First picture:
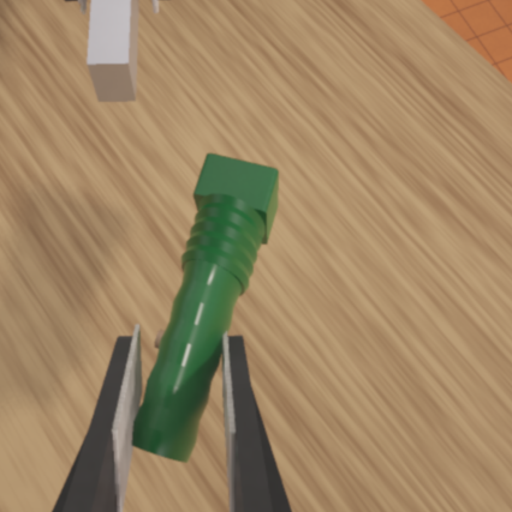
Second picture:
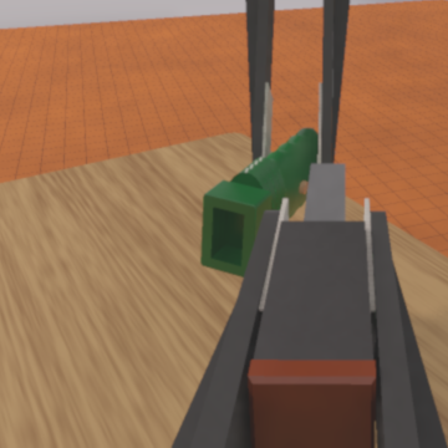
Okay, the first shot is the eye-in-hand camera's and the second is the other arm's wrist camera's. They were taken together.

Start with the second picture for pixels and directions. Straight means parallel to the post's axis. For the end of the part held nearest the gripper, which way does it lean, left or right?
right
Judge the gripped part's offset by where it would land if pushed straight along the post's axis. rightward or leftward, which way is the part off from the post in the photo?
leftward
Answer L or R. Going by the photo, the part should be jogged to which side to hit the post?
R
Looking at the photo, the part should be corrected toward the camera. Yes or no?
Yes
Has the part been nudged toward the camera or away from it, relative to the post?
Away from it
